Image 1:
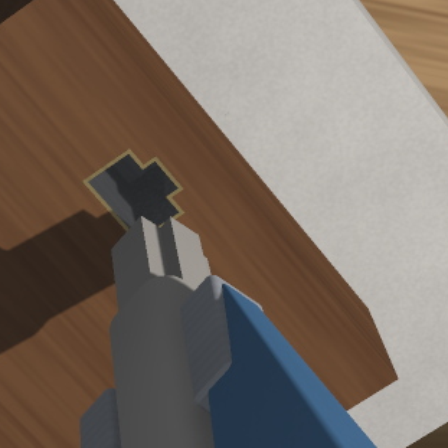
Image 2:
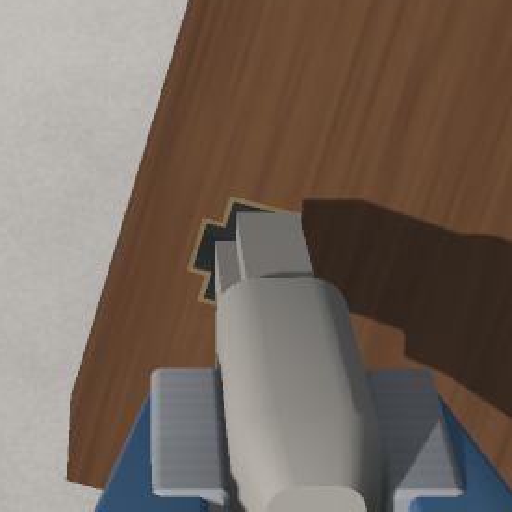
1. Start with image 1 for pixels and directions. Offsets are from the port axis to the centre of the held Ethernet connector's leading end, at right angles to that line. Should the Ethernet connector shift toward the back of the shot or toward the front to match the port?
Toward the front

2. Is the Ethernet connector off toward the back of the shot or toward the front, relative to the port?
Toward the back

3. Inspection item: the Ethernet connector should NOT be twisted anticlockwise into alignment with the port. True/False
True

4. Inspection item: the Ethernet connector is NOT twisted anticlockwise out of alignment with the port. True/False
False

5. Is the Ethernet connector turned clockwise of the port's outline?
No.

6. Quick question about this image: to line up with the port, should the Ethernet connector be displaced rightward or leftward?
It should be displaced leftward.

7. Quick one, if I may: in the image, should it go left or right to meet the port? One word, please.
left
